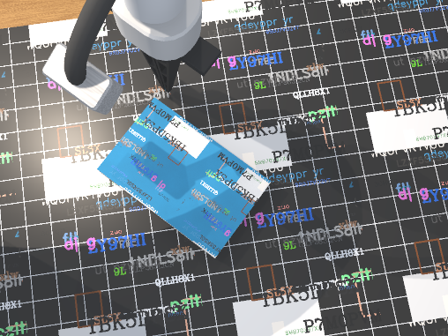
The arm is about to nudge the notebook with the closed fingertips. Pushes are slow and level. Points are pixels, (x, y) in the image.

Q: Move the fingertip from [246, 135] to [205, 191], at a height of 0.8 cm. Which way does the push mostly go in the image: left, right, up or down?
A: down

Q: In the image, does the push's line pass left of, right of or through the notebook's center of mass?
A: Right of it

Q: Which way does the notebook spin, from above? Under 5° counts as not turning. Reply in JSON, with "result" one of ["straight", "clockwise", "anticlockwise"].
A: {"result": "clockwise"}
